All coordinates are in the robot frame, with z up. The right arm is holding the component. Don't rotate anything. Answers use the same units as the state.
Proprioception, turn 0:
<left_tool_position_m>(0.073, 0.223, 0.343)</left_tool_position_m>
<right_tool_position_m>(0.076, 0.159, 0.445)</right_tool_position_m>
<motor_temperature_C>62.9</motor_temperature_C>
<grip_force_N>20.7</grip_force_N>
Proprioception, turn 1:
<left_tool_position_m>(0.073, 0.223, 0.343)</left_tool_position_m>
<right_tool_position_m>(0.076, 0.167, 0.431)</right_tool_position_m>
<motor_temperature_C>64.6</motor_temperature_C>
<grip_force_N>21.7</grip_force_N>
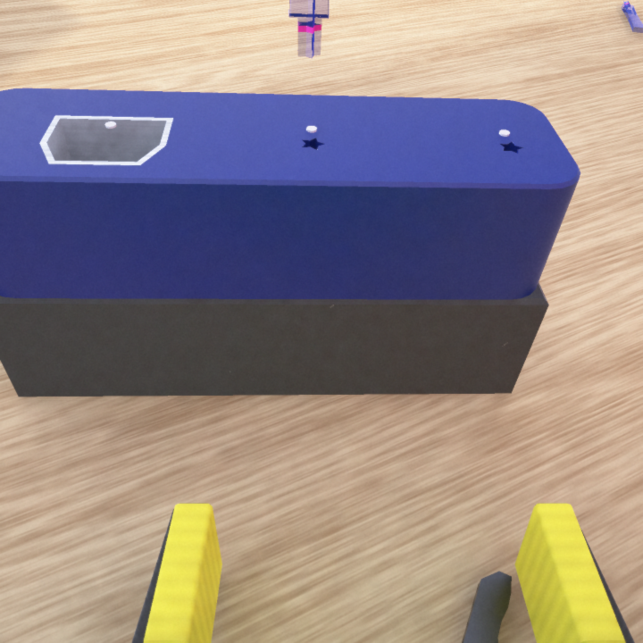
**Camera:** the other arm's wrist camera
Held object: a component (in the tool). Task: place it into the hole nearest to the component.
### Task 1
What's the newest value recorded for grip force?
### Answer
21.7 N
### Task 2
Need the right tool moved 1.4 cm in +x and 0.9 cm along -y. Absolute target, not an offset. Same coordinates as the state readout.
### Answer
(0.090, 0.158, 0.431)
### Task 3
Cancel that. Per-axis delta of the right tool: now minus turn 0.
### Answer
(0.000, 0.008, -0.014)
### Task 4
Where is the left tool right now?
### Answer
(0.073, 0.223, 0.343)
